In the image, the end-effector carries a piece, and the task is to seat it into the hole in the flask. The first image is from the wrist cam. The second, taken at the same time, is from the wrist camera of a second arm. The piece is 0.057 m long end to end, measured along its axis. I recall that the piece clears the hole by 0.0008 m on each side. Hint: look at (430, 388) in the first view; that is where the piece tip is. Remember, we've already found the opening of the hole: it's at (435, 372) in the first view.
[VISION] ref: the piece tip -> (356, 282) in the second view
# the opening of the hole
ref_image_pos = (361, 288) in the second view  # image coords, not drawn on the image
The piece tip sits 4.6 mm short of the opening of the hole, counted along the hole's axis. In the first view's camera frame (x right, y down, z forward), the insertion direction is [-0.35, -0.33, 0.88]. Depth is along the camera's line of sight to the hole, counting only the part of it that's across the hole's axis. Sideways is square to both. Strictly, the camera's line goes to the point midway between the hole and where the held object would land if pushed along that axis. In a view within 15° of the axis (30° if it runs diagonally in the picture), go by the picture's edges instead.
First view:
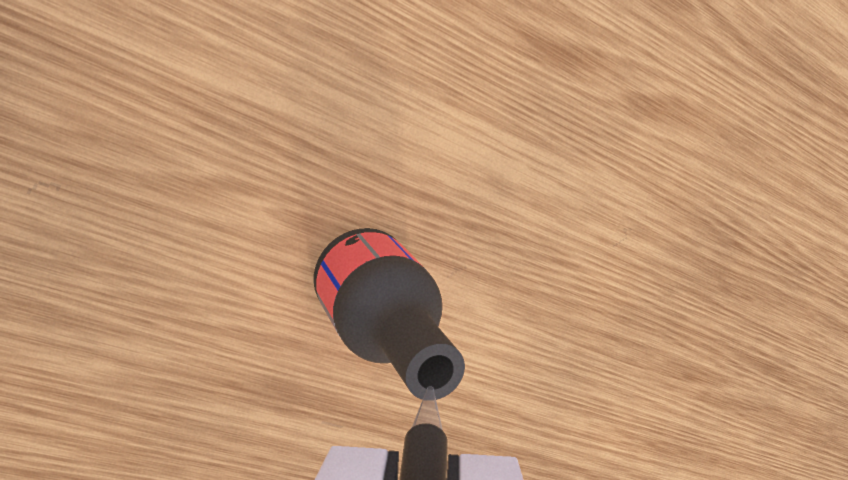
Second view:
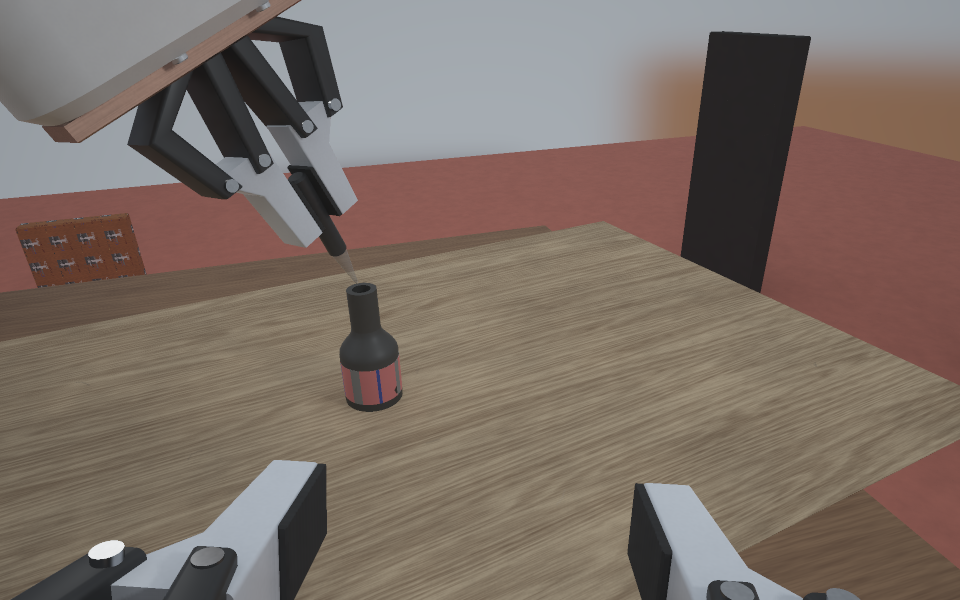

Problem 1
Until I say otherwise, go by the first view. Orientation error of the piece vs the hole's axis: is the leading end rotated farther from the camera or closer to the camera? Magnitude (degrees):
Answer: 13° farther
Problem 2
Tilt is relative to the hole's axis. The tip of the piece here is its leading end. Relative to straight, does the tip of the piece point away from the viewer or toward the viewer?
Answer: away
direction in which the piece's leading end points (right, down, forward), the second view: [0.27, 0.68, 0.68]
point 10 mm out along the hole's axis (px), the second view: (358, 268)
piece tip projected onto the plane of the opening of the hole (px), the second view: (357, 291)
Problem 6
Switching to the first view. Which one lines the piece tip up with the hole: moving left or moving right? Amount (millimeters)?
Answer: 2.9 mm right
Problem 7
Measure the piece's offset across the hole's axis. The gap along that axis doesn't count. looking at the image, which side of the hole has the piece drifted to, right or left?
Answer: left
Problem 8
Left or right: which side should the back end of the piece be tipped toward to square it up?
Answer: Right
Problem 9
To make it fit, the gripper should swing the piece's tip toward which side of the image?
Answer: Left
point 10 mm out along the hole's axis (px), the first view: (453, 395)
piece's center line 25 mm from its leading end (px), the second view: (331, 239)
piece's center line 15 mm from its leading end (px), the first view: (427, 429)
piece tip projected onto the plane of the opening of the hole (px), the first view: (422, 378)
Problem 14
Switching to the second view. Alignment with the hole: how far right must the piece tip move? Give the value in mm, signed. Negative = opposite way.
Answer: 1.7
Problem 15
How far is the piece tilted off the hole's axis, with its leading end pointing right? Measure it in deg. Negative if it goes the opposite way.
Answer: 18
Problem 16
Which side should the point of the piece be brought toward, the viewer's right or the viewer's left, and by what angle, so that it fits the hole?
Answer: The viewer's left, 18°
